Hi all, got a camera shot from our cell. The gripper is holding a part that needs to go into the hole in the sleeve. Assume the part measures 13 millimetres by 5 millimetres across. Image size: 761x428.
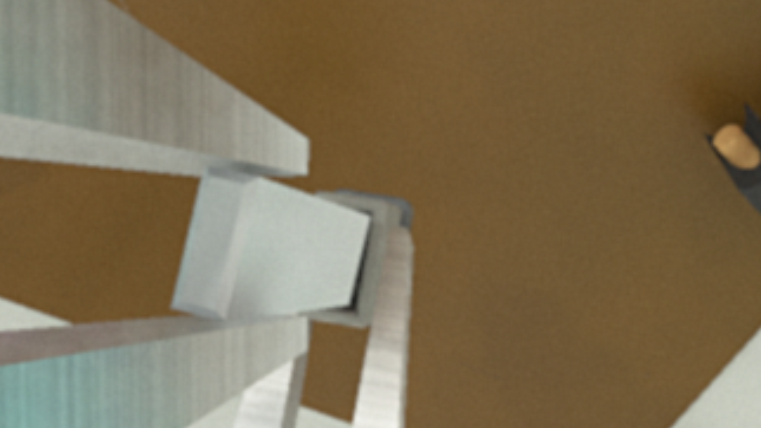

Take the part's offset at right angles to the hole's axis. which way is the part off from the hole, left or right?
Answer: right
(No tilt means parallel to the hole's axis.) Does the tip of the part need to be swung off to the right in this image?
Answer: No.
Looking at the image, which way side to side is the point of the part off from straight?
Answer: Right
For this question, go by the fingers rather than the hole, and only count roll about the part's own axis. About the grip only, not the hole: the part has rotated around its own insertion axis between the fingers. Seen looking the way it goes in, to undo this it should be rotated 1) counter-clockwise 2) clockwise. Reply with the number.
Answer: 1
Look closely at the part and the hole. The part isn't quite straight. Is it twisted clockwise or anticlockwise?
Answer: clockwise
